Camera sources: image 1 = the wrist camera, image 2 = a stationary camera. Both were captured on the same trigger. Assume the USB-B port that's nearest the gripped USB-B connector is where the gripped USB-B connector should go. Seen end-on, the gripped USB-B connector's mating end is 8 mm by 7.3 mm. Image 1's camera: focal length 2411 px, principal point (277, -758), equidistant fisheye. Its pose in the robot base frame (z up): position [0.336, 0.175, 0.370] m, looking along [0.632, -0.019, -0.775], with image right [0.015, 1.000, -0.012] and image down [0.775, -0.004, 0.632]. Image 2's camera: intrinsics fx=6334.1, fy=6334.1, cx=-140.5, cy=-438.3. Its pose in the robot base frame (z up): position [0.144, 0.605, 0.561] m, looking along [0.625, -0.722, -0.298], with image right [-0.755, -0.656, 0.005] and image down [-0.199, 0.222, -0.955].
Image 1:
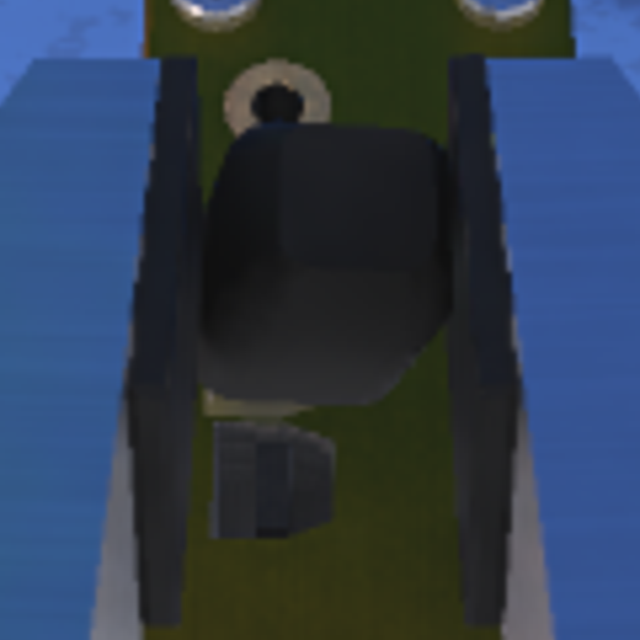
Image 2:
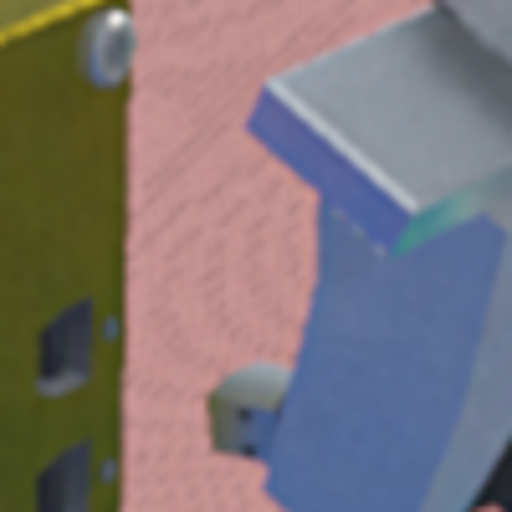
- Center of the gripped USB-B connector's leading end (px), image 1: (266, 355)
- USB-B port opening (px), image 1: (272, 480)
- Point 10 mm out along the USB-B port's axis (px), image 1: (269, 424)
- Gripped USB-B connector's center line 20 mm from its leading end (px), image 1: (315, 271)
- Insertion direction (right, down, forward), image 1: [0.01, 0.77, 0.63]
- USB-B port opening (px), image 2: (64, 350)
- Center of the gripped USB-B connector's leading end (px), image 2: (233, 412)
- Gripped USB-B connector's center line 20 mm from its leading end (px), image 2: (383, 445)
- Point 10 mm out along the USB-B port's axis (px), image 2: (146, 379)
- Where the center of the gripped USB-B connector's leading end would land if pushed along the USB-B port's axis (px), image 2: (64, 352)
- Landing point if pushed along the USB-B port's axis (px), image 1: (272, 476)
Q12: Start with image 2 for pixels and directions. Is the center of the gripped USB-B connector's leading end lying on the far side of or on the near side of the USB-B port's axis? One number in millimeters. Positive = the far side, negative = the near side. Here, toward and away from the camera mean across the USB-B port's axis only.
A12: 0.1
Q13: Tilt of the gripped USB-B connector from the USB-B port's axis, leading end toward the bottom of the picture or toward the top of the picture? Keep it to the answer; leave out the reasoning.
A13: Down
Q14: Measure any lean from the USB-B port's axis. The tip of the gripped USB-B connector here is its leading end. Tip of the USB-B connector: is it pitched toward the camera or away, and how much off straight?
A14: Away, 13°
